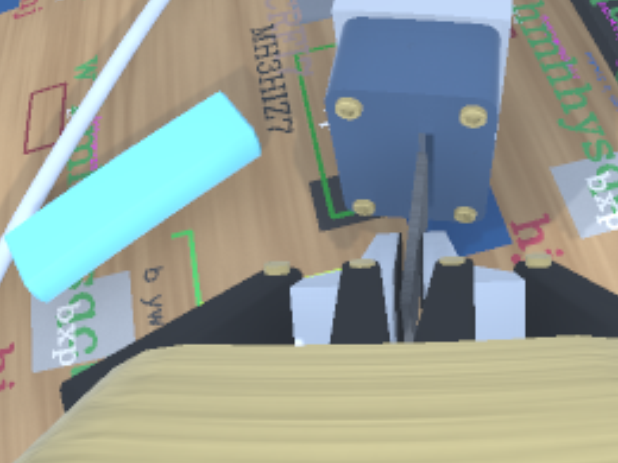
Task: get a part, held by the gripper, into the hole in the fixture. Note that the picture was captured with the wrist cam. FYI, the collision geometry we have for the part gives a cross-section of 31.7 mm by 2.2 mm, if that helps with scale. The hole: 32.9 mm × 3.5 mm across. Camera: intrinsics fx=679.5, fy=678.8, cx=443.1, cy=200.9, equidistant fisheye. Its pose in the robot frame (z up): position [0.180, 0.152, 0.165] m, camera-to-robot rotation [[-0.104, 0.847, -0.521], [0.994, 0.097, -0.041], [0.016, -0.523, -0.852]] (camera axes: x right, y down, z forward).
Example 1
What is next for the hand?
It's lined up and straight, so push it straight in.
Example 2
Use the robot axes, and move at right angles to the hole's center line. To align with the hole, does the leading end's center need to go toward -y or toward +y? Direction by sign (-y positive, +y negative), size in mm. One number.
-0.4
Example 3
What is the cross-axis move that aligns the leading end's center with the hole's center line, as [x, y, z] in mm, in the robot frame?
[0.0, 0.4, 0.0]
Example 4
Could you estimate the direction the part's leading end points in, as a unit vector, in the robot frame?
[-1.00, -0.03, 0.00]
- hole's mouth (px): (426, 173)
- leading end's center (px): (423, 189)
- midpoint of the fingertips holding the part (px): (412, 277)
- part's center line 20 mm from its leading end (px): (415, 262)
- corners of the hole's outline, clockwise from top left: (418, 133), (433, 134), (433, 208), (420, 207)
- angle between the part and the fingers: 50 deg
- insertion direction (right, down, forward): [0.08, -0.85, 0.52]
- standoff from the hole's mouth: 4.8 mm
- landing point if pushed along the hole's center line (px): (424, 173)
